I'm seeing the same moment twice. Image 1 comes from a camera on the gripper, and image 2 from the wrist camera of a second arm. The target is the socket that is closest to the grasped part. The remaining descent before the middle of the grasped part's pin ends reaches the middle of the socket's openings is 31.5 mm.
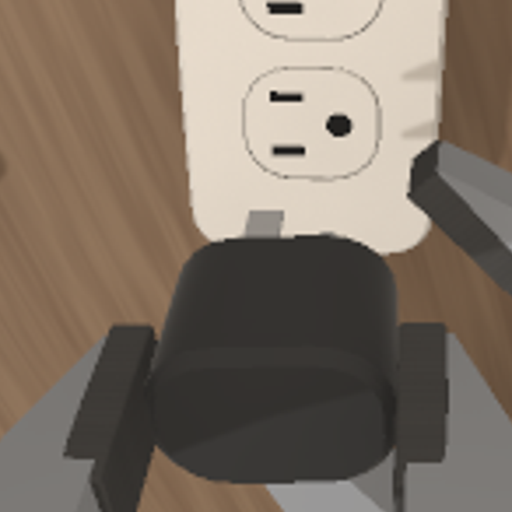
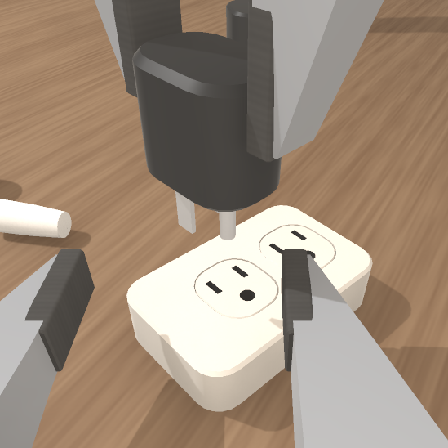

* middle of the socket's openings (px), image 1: (311, 124)
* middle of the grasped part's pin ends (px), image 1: (297, 240)
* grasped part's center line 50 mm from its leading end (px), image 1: (269, 426)
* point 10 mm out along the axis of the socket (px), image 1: (306, 145)
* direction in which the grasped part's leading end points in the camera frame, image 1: [-0.02, -0.65, 0.76]
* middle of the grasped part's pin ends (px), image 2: (214, 227)
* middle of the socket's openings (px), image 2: (236, 286)
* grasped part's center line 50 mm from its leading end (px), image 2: (209, 58)
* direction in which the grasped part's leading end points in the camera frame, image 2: [-0.04, 0.72, 0.70]
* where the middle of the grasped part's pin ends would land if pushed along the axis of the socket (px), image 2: (217, 298)
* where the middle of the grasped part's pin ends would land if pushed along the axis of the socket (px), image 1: (311, 162)

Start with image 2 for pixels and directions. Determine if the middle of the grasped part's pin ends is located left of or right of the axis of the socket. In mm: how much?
left, 7 mm

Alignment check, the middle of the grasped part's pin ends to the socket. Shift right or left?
right

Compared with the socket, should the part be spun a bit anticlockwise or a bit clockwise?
clockwise

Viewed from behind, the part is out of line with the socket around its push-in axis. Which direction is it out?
Counterclockwise

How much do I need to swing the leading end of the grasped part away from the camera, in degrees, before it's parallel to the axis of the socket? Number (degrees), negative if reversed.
-1

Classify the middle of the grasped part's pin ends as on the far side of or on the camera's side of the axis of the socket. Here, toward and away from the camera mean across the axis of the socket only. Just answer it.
camera's side

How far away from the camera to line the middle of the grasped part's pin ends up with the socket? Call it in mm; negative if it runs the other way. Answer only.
6
